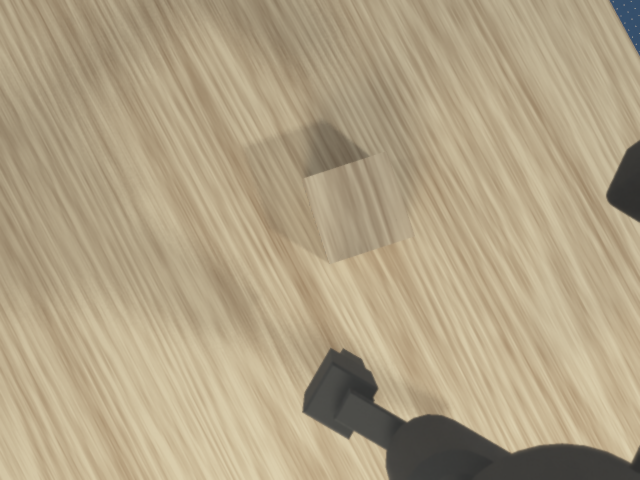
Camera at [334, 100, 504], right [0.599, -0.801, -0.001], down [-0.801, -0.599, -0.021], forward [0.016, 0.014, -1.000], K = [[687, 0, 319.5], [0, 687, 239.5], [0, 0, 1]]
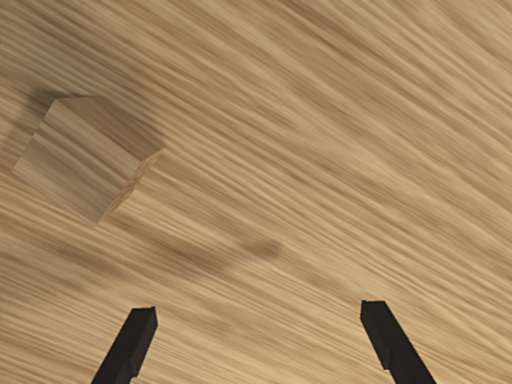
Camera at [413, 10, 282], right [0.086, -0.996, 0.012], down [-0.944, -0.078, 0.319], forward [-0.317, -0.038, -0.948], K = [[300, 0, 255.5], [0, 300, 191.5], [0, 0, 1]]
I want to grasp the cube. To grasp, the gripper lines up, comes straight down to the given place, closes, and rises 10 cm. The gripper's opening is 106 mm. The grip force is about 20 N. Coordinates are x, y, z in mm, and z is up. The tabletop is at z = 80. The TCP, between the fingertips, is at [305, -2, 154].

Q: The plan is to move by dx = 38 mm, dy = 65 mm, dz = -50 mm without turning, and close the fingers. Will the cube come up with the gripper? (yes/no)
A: no
